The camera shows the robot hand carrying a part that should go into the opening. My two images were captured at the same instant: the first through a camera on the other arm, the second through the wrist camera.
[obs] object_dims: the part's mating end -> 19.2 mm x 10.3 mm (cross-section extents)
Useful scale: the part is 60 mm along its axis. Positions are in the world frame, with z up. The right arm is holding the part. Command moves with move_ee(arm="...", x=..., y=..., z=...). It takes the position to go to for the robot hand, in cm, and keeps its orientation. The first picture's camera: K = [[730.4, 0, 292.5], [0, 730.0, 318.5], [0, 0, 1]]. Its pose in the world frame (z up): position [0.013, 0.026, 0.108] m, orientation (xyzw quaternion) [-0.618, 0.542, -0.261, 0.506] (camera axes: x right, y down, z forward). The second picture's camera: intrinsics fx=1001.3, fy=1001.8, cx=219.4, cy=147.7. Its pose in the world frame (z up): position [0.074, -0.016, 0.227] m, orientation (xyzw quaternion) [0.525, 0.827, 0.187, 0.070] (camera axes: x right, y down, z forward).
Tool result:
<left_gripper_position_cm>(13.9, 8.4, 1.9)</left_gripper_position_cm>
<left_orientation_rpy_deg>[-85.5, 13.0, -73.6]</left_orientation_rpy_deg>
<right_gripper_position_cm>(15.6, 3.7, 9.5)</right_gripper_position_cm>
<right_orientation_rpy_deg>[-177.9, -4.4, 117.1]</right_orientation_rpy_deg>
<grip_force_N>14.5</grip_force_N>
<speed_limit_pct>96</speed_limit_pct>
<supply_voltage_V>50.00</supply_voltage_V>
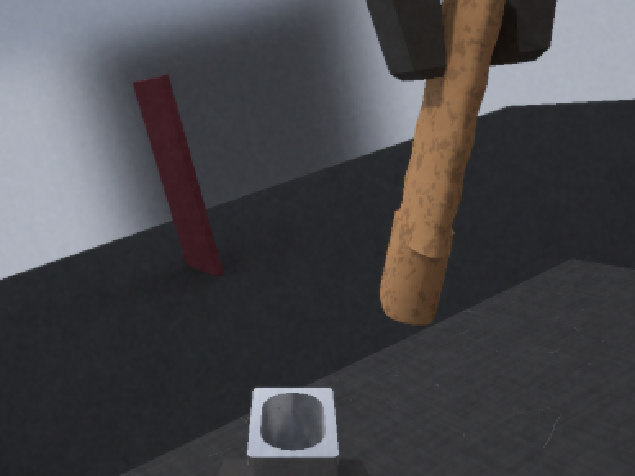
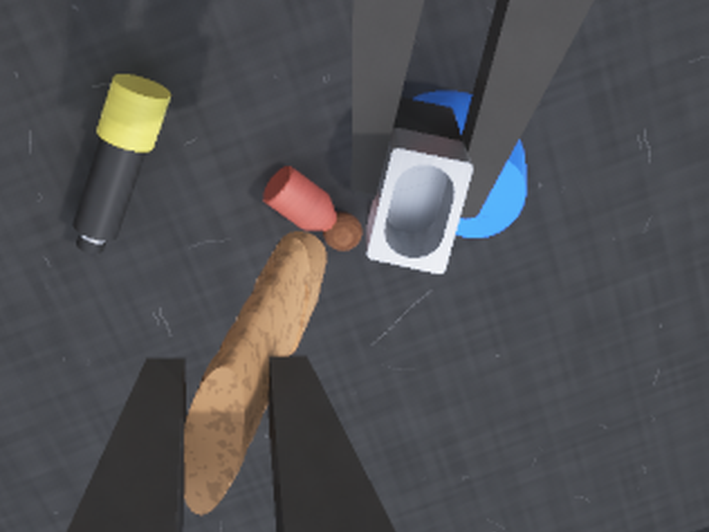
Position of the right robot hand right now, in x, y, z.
(15.6, 3.7, 9.5)

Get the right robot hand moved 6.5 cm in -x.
move_ee(arm="right", x=9.1, y=3.7, z=9.5)
